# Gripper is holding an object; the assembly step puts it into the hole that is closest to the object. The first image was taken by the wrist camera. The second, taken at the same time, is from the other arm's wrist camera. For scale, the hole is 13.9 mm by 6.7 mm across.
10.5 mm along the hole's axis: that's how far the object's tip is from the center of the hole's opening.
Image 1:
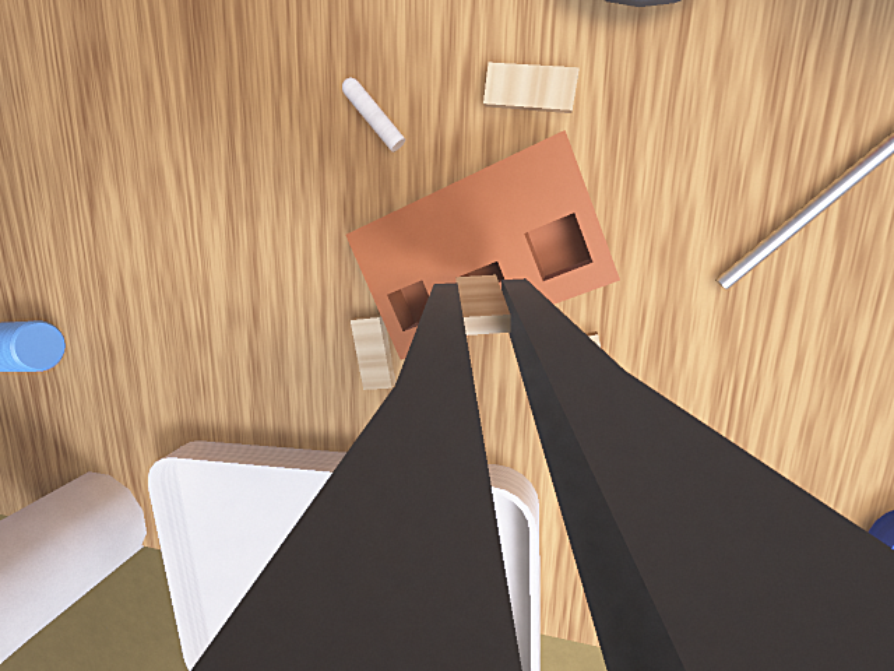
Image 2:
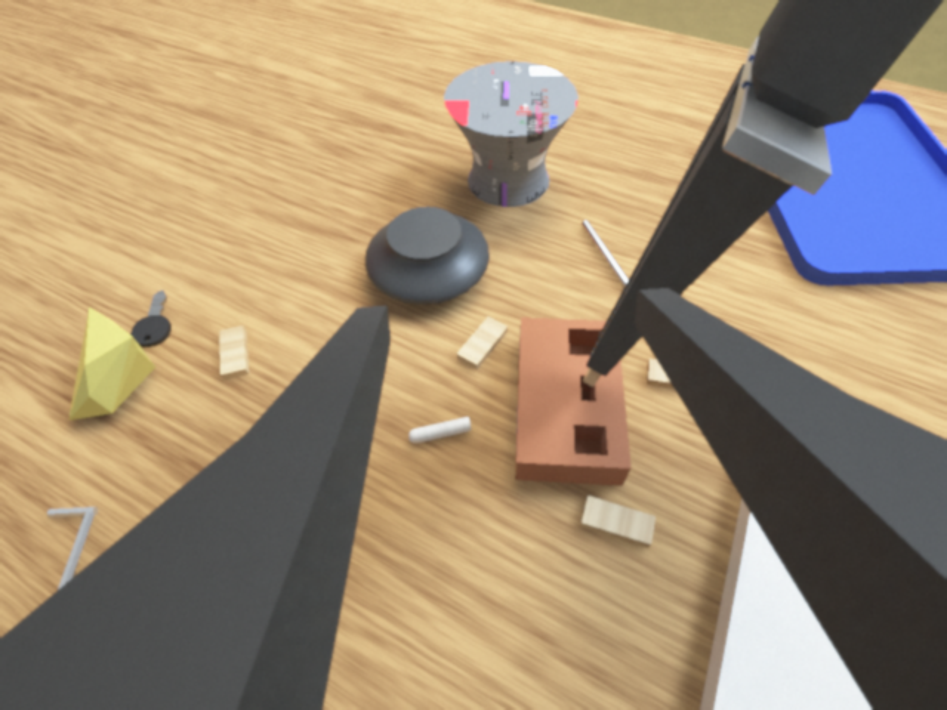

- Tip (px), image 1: (476, 283)
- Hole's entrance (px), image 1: (481, 278)
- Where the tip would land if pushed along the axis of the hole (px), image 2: (588, 388)
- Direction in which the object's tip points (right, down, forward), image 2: [-0.30, 0.66, 0.69]
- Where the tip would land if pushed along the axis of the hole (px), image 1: (481, 279)

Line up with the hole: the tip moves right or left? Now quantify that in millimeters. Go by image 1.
0.1 mm left
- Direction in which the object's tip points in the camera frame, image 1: [-0.04, -0.44, 0.90]

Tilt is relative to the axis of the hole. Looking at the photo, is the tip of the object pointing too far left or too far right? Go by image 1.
It's pointing too far left.
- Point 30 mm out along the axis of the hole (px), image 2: (597, 349)
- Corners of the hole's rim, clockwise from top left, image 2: (579, 374), (594, 375), (596, 401), (580, 400)

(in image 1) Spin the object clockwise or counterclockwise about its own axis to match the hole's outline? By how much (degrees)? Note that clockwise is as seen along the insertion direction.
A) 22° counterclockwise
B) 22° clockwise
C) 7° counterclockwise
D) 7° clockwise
A

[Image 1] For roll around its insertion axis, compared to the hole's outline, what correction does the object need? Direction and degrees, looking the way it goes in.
Counterclockwise 22°
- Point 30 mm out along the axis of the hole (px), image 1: (462, 293)
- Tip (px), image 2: (591, 375)
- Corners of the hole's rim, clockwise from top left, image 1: (458, 276), (497, 260), (505, 280), (466, 295)
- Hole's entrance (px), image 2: (587, 388)

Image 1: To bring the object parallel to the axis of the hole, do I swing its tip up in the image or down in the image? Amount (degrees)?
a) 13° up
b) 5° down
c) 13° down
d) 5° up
c

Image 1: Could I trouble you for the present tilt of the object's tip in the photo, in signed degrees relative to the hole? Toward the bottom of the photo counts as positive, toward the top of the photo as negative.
-13°
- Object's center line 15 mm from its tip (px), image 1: (480, 303)

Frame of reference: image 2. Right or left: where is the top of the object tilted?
right

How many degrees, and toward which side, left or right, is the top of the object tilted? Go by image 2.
15 degrees, right
